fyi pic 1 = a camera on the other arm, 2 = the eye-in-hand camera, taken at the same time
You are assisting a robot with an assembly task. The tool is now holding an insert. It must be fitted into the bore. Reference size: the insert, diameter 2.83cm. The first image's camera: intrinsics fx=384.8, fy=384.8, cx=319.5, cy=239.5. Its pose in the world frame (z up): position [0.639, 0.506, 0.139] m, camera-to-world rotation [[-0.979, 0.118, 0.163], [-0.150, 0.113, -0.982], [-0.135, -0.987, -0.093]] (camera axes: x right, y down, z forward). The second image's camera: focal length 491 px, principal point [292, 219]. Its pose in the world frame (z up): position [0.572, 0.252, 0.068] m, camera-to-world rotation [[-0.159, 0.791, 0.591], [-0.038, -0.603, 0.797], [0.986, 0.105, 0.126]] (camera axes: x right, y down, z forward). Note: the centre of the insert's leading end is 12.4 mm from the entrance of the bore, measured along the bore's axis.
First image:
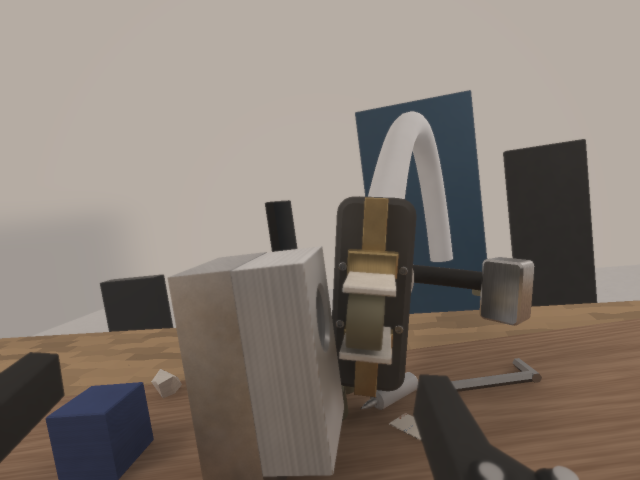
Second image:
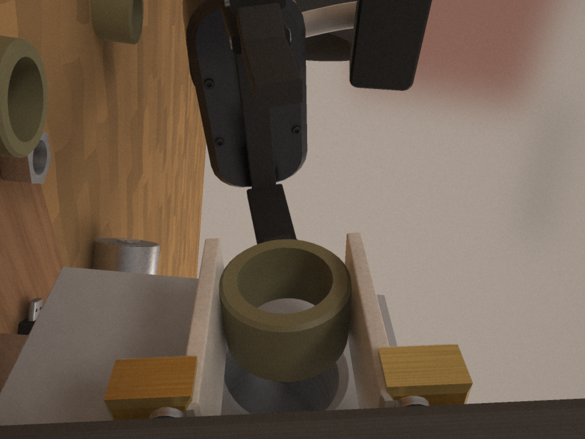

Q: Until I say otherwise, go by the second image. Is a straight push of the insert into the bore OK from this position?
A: Not yet. Swing the insert's rear end 10° to the right, pivoting on its leading end. Shift the insert 1.0 mm to the right. Then slide it straight in.
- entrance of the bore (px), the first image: [323, 317]
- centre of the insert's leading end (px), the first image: [348, 317]
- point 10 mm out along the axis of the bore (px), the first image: [343, 315]
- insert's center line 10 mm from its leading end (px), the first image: [369, 319]
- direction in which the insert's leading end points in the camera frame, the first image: [-0.99, -0.06, 0.16]
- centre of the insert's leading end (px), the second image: [287, 329]
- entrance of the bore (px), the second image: [283, 364]
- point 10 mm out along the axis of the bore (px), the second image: [289, 338]
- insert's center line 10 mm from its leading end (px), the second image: [285, 299]
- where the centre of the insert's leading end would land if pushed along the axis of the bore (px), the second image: [279, 362]
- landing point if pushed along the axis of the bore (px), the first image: [323, 319]
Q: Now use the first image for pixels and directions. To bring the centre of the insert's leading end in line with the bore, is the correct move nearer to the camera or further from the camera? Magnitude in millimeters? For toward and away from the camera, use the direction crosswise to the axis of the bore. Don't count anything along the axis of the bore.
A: 0.1 mm further
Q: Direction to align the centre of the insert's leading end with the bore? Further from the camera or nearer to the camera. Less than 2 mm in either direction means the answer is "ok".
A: ok
